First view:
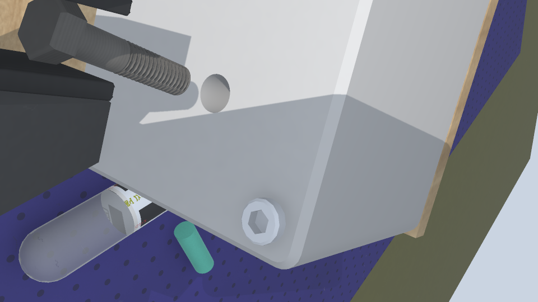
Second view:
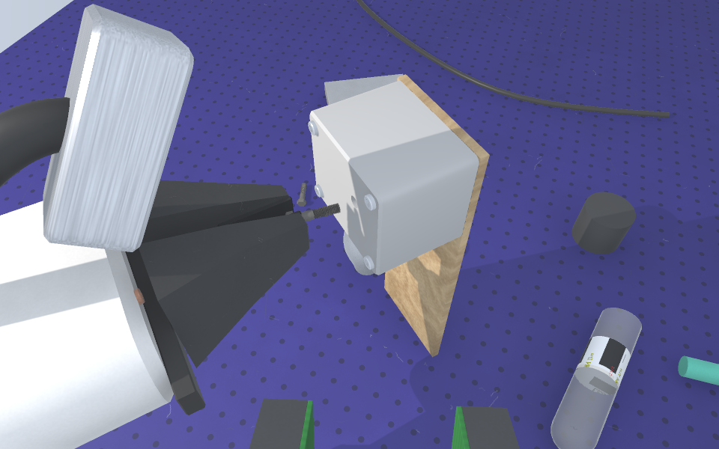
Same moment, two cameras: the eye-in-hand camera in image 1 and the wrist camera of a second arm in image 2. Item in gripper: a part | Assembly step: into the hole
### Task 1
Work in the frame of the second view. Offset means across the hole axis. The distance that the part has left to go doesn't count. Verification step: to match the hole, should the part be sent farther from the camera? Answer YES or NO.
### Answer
NO
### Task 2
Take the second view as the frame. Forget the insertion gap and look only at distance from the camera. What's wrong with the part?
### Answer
Too far from the camera.
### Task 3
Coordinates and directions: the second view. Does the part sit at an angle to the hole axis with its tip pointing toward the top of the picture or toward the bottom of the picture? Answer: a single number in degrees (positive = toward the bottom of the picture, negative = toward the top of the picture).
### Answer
8
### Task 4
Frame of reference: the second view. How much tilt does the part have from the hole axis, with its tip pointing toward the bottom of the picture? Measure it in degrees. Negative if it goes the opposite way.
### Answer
8
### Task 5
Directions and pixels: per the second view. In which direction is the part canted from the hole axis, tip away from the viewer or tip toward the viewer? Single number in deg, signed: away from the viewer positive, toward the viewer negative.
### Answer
-6
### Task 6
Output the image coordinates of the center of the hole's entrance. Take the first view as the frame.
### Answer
(214, 93)
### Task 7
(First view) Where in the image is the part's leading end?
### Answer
(179, 80)
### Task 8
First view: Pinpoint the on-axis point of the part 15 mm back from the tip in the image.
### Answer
(84, 42)
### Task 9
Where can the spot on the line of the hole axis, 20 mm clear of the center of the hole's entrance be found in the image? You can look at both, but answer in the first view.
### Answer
(90, 76)
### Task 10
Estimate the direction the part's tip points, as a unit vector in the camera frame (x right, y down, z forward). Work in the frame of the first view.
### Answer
[0.52, 0.16, 0.84]
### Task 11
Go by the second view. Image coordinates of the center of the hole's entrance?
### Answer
(354, 201)
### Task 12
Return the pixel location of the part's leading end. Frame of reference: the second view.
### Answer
(339, 207)
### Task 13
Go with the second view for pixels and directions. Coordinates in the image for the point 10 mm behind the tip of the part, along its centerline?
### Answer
(314, 214)
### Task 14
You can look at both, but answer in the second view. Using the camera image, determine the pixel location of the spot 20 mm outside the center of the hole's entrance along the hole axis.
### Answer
(307, 221)
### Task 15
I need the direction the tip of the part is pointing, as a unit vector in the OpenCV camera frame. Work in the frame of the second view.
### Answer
[0.94, -0.25, 0.22]
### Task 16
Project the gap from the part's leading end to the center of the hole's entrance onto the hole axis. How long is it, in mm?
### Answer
6.3 mm
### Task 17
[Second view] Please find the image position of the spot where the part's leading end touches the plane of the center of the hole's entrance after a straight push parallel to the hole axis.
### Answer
(353, 201)
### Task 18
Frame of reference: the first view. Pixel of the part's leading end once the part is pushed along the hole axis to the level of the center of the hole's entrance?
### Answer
(212, 85)
